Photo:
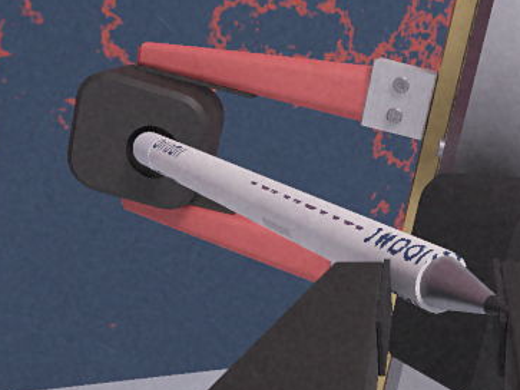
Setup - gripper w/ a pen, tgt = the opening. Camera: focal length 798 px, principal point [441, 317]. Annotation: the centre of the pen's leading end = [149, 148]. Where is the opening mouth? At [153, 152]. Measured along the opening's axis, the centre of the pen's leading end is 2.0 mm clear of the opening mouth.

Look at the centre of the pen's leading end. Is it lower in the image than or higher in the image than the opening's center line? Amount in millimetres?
Higher, 1.3 mm
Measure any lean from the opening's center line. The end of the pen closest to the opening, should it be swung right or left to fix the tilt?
It should be swung right.
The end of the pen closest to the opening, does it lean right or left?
It leans left.
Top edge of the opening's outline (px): [149, 125]
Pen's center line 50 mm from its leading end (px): [223, 182]
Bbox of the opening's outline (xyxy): [125, 125, 180, 178]
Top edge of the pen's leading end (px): [147, 135]
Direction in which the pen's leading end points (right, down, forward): [-0.58, -0.30, 0.76]
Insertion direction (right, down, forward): [-0.10, -0.37, 0.93]
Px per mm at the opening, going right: 4.0
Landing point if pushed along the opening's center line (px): [150, 147]
